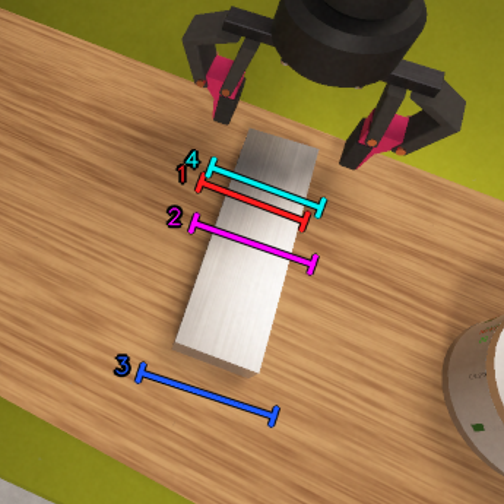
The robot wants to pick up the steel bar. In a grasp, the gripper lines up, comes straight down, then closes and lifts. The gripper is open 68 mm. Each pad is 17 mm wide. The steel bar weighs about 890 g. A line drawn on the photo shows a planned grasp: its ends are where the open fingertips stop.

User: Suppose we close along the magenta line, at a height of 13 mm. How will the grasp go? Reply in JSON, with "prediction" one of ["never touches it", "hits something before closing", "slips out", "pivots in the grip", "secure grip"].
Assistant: {"prediction": "secure grip"}
